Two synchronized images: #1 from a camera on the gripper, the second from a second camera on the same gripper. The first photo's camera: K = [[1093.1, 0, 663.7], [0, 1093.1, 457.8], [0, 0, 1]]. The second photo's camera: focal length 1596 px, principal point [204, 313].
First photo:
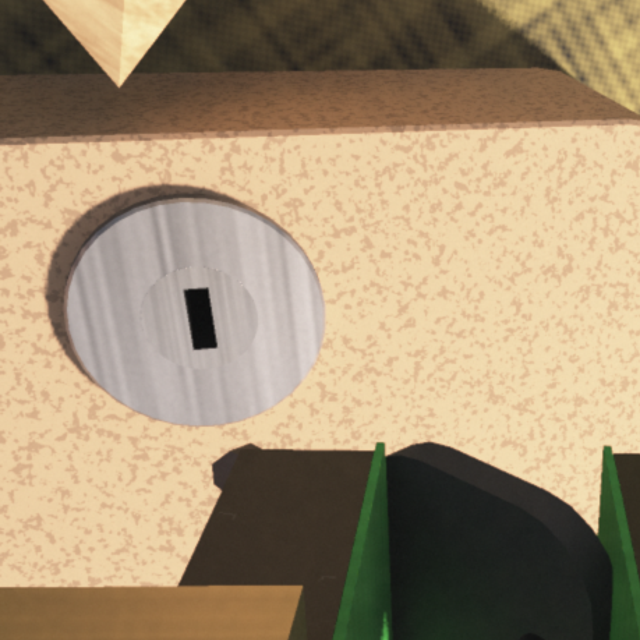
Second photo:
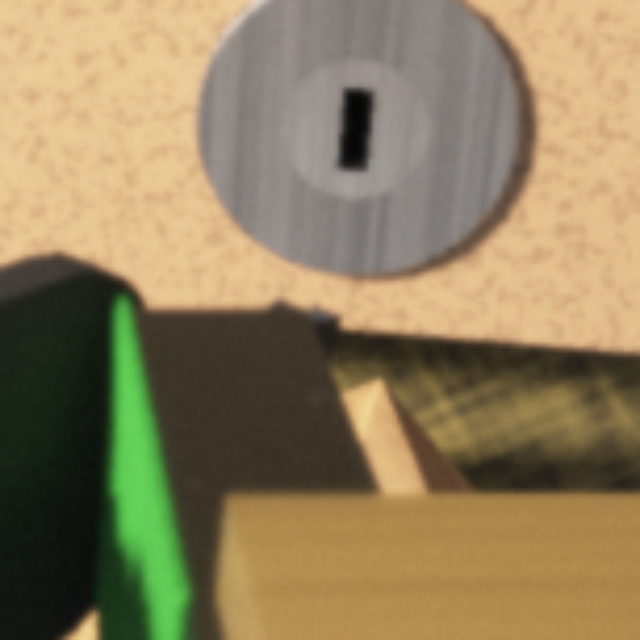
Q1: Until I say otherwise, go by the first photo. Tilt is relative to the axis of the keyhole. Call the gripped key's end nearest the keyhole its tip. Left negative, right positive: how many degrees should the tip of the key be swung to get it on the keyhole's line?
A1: 34°
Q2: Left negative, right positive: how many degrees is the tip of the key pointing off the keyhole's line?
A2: -34°
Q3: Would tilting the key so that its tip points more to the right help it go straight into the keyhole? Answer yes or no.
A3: yes
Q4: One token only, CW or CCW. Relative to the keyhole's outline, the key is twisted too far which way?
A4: CW
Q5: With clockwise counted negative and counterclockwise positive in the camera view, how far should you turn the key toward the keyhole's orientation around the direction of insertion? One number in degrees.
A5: +2°
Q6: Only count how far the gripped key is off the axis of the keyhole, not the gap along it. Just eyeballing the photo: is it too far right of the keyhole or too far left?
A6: It's too far right.
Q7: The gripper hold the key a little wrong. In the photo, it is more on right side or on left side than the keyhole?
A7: Right side
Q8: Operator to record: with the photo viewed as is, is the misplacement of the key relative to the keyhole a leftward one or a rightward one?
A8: Rightward
